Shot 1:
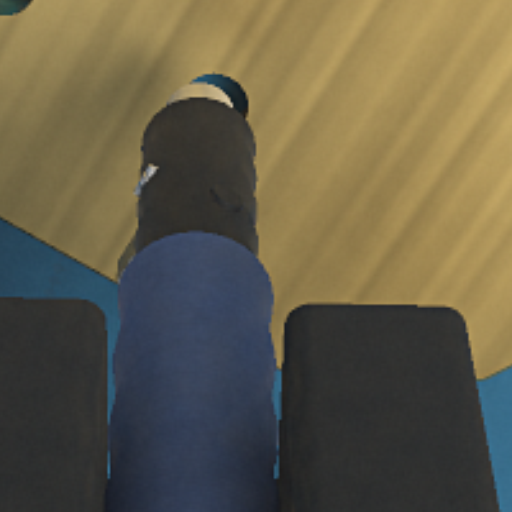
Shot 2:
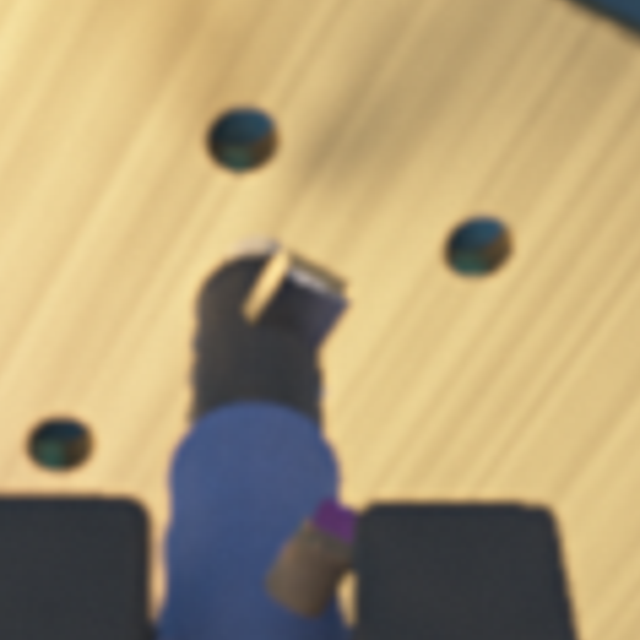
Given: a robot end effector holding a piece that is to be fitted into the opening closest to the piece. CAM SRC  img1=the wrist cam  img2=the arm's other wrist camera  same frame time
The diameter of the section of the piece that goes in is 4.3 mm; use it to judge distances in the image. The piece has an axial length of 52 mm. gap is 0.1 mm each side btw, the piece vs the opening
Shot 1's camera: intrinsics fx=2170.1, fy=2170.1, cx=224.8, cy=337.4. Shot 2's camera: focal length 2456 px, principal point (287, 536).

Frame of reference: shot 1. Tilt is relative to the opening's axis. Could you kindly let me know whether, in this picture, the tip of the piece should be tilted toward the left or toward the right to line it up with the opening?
The tip should be tilted toward the right.
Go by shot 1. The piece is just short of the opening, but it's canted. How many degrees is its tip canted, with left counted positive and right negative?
+7.5°
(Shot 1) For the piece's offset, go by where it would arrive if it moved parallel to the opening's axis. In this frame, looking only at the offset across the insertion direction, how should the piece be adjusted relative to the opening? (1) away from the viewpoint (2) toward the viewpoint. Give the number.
1
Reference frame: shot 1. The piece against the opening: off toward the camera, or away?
toward the camera
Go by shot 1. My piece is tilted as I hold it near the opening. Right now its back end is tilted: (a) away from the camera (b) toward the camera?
a
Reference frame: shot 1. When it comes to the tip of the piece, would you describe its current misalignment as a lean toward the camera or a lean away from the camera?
Toward
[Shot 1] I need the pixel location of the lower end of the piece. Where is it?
(199, 112)
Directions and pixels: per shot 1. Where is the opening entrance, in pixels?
(215, 105)
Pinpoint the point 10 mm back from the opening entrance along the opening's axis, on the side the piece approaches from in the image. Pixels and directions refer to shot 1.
(196, 162)
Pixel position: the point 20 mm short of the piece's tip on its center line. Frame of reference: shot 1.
(196, 272)
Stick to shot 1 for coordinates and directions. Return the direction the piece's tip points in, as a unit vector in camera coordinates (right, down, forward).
[0.00, -0.53, 0.85]
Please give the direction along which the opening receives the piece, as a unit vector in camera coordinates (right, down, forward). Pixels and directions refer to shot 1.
[0.11, -0.46, 0.88]
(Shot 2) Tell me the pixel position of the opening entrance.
(242, 140)
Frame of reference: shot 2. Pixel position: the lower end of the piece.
(258, 269)
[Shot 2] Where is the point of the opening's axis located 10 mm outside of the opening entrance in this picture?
(261, 225)
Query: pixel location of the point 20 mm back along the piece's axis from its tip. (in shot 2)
(255, 450)
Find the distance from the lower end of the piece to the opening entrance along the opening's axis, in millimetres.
9.4
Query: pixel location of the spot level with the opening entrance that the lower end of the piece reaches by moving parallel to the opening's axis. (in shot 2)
(241, 188)
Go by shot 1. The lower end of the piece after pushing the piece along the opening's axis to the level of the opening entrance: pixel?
(216, 61)
